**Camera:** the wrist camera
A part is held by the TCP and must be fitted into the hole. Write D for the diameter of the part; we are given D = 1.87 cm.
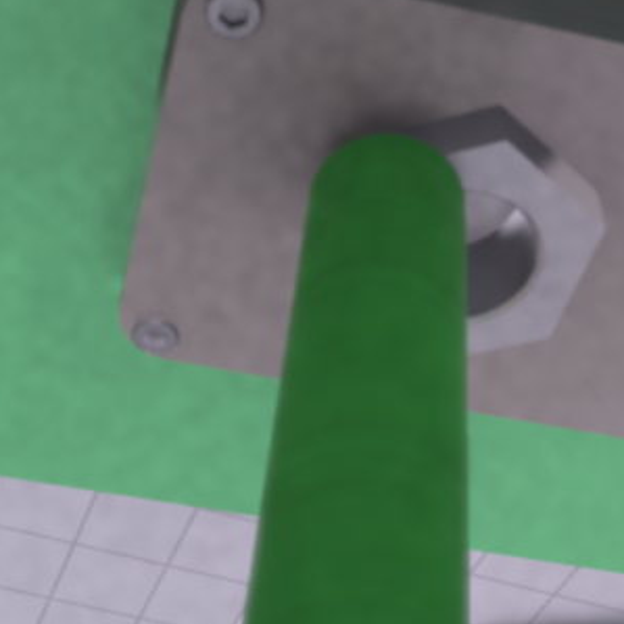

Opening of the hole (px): [454, 262]
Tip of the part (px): [386, 205]
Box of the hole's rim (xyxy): [371, 195, 538, 323]
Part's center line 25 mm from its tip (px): [378, 322]
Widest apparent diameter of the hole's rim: 169 px
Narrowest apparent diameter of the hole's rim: 127 px
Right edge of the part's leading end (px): [465, 198]
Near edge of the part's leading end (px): [379, 134]
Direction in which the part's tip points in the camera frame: [0.10, -0.64, 0.76]
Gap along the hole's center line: 1.8 mm
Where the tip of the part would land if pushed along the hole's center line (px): [385, 196]
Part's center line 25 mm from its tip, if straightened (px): [397, 350]
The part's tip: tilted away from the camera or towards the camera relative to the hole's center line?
Away
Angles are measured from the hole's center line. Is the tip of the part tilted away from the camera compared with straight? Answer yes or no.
yes
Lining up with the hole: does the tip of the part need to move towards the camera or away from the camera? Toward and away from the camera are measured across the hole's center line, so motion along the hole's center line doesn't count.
Away
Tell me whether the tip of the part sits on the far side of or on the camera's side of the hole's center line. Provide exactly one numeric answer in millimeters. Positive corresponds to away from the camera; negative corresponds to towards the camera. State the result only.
-11.5
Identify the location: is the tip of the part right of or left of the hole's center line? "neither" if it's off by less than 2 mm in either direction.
Left
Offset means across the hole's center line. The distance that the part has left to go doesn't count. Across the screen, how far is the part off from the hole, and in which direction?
7.5 mm to the left
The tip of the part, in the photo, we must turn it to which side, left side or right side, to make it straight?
left
